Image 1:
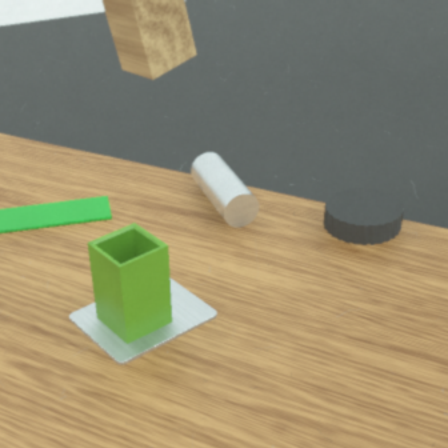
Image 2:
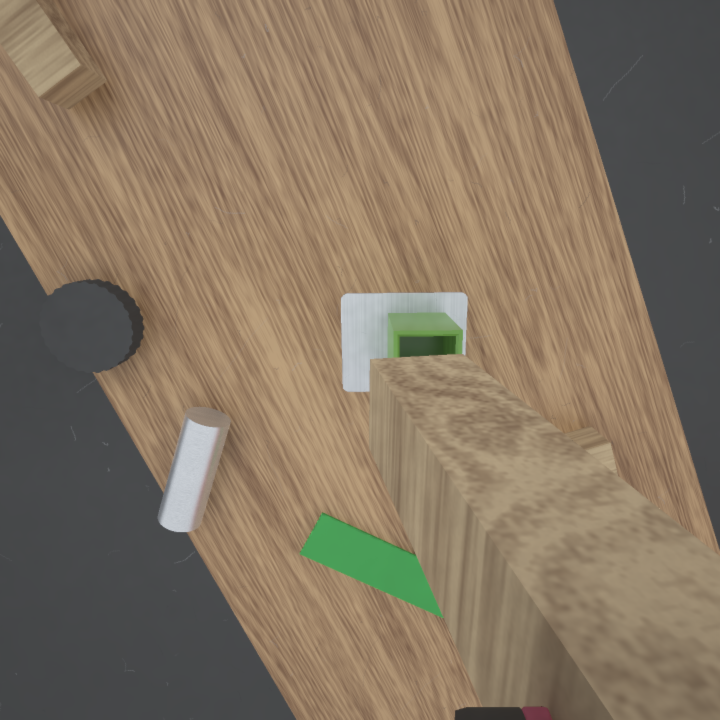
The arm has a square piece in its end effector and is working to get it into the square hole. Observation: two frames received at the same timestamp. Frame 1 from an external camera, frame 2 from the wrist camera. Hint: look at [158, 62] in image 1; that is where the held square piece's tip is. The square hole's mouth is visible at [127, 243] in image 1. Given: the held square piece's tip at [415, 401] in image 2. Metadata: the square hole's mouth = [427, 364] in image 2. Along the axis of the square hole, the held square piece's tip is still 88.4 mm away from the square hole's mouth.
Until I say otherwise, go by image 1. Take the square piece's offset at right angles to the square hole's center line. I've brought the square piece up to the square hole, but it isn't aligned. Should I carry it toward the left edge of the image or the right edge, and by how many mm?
The left edge, 19.7 mm
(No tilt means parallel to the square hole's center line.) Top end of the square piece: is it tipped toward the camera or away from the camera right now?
toward
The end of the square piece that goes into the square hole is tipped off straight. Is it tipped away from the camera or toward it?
away
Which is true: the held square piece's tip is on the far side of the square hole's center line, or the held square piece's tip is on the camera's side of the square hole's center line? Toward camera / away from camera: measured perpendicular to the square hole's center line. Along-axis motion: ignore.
Camera's side
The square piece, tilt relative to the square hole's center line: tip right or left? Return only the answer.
Right
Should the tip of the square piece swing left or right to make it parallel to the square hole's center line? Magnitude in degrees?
Left, 12°
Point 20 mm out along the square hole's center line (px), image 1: [124, 207]
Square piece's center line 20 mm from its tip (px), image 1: [146, 14]
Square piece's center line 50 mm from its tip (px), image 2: [513, 531]
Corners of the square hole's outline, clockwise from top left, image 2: [399, 337], [456, 336], [454, 390], [399, 391]
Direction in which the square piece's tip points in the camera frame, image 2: [-0.19, -0.31, 0.93]
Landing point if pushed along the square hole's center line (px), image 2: [393, 330]
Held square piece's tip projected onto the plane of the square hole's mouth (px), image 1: [168, 245]
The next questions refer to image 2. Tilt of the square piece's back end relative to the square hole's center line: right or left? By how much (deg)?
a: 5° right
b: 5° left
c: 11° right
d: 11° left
c
